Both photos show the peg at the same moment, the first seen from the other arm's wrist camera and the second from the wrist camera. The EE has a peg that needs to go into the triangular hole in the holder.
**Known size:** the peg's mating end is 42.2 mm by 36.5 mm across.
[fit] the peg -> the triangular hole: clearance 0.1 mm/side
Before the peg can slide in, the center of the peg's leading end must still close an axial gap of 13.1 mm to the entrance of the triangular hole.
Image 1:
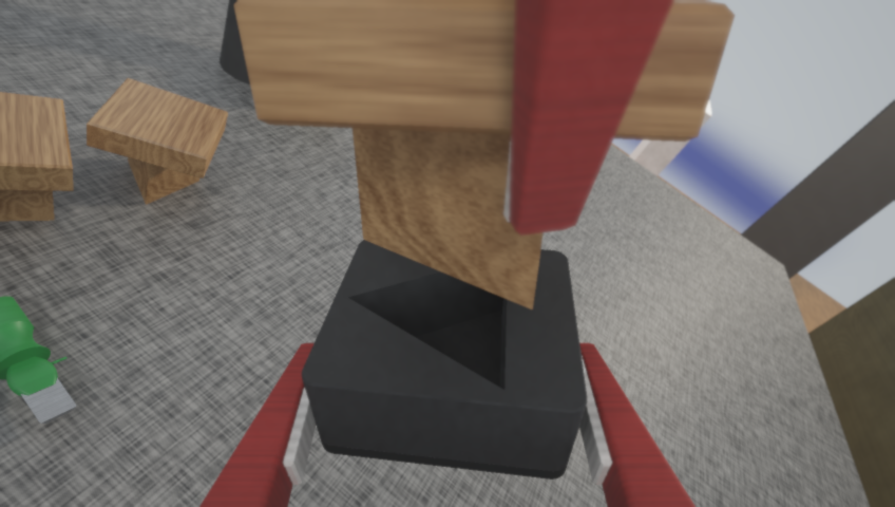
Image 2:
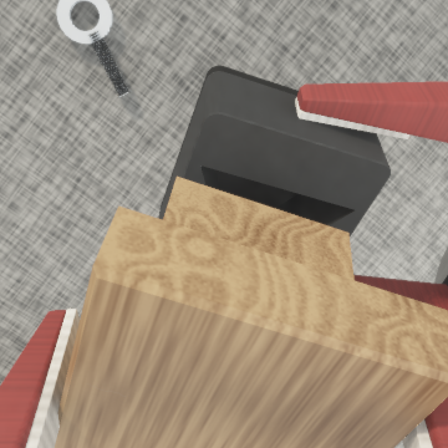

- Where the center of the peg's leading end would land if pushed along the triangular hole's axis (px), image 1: [469, 289]
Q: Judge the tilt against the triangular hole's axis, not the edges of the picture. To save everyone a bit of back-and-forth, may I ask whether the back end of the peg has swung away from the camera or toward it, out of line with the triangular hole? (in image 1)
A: Away
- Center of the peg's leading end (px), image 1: [471, 245]
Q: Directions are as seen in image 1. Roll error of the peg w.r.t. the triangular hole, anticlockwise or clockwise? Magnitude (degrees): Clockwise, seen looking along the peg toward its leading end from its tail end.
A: 1 degree anticlockwise
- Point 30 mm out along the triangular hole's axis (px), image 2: [268, 309]
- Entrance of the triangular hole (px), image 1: [452, 306]
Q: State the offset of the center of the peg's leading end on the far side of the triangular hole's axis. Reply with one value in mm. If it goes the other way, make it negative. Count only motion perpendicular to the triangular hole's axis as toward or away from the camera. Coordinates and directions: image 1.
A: 5.8
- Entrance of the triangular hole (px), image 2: [262, 223]
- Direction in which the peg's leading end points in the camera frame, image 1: [-0.01, 0.85, 0.53]
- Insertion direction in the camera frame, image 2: [0.00, -0.64, 0.77]
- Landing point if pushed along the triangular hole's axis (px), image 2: [245, 208]
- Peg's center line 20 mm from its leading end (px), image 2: [239, 302]
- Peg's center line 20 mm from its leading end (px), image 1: [475, 159]
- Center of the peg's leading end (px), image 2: [246, 242]
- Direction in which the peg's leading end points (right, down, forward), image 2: [0.10, -0.61, 0.79]
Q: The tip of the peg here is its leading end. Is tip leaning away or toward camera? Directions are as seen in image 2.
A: away
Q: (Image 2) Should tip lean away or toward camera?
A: toward
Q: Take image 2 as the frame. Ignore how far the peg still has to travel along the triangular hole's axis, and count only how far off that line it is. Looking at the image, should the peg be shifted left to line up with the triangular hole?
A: No
